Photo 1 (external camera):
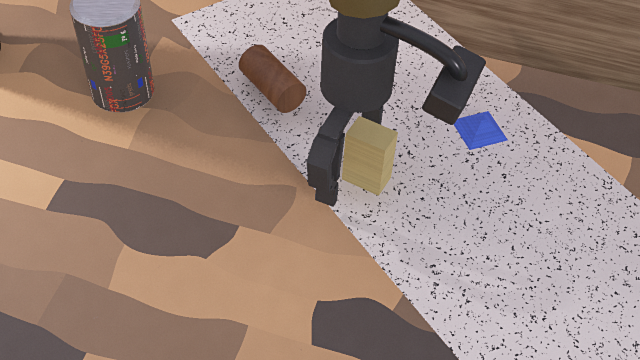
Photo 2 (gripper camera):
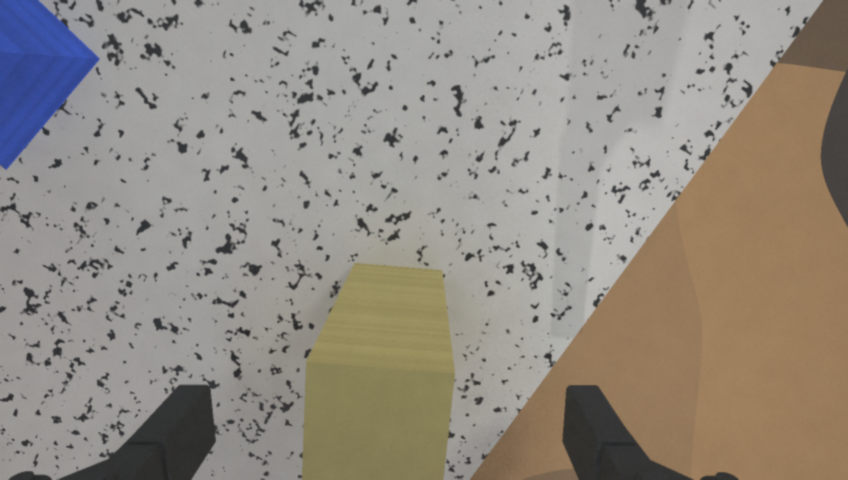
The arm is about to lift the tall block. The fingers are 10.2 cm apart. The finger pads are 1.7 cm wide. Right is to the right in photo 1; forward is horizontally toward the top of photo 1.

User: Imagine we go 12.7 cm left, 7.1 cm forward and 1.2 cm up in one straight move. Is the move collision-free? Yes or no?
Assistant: No
